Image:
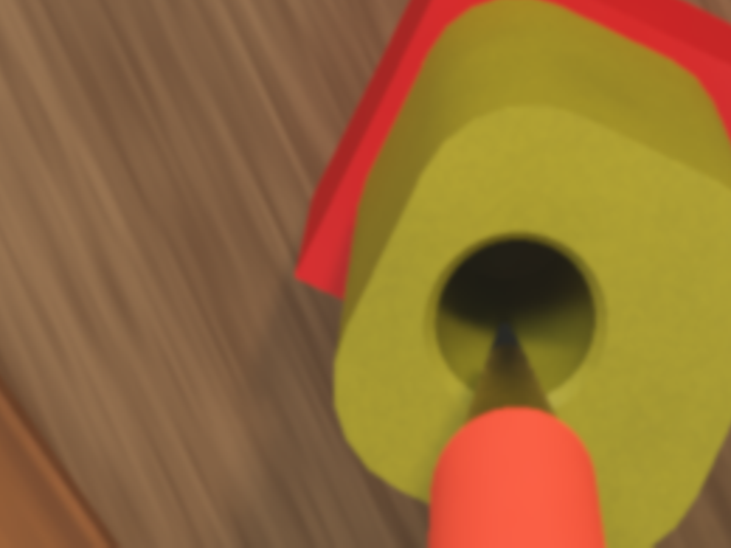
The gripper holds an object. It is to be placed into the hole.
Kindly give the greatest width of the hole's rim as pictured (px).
166 px
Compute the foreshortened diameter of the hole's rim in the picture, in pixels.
159 px
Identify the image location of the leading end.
(504, 330)
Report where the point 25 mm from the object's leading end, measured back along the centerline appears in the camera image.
(513, 479)
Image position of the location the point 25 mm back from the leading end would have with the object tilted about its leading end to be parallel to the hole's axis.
(513, 478)
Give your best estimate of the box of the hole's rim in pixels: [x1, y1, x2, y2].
[434, 243, 596, 407]
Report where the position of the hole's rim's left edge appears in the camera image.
(434, 333)
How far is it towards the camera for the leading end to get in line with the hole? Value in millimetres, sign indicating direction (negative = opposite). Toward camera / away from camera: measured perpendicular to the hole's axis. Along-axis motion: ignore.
0
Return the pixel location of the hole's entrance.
(516, 325)
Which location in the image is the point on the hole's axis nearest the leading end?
(516, 332)
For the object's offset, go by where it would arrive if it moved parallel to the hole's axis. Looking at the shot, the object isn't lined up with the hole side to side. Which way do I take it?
Right
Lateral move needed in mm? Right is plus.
1 mm
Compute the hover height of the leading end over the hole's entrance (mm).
1 mm
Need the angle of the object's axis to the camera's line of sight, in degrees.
24°
